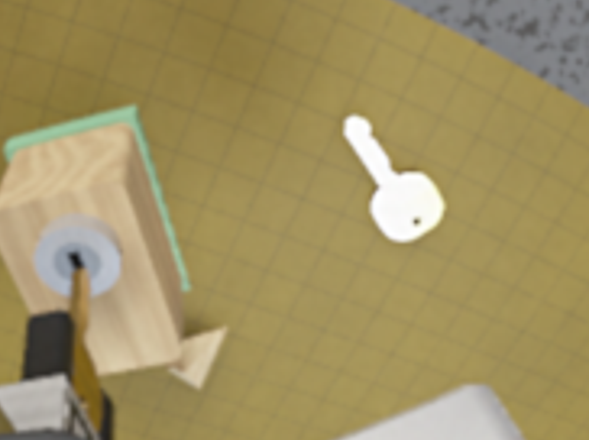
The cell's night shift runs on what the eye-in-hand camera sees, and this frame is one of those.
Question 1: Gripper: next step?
Tilt the gripped component's back end 5° left and 5° to the near side, pivoting on its tip. Move the gripped component 1.6 mm left and 5.2 mm to the far side. Then guide it straight in.
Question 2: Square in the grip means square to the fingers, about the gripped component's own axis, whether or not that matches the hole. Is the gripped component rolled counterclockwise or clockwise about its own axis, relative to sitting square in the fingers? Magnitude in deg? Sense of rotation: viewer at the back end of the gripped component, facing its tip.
Unclear from this view: somewhere between 8° clockwise and 29° counterclockwise. I'd look again from closer, or from another side.
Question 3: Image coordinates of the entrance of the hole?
(77, 263)
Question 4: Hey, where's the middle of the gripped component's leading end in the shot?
(82, 271)
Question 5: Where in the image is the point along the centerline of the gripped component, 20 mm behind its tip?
(78, 334)
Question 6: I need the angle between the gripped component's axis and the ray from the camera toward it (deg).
42
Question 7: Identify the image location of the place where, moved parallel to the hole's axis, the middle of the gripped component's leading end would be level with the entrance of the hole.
(86, 247)
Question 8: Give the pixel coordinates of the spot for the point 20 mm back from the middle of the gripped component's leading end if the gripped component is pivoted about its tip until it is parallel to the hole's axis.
(71, 327)
